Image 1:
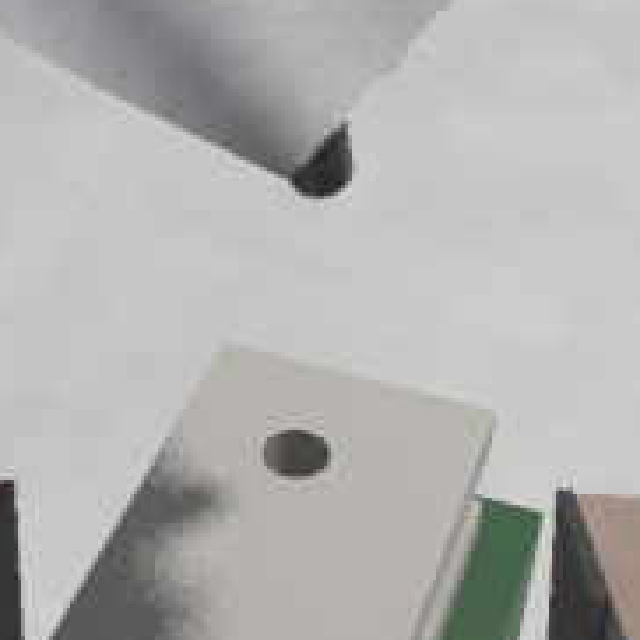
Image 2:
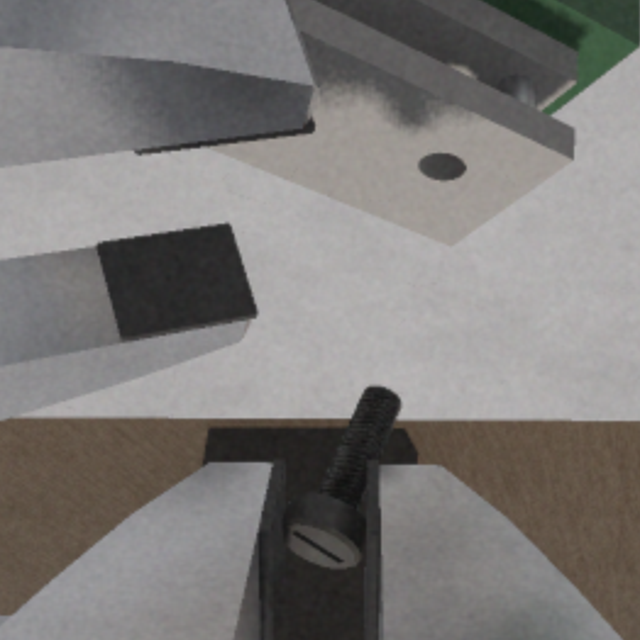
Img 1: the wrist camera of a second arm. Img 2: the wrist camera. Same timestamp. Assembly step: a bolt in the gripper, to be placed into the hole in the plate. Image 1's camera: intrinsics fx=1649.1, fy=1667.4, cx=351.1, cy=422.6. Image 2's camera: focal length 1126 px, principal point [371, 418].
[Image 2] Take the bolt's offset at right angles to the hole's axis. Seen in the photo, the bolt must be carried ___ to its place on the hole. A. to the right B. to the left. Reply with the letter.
A

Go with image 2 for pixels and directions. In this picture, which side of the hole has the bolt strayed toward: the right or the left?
It has strayed toward the left.

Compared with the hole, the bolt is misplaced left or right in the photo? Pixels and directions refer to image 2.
Left

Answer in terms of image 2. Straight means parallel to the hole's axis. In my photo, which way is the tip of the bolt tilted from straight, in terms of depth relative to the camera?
Away from the camera

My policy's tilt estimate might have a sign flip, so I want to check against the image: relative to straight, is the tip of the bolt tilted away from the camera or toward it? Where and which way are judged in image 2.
The tip is tilted away from the camera.

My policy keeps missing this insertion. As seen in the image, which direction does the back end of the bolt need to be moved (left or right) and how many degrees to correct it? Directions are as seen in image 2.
Right, 14.5 degrees
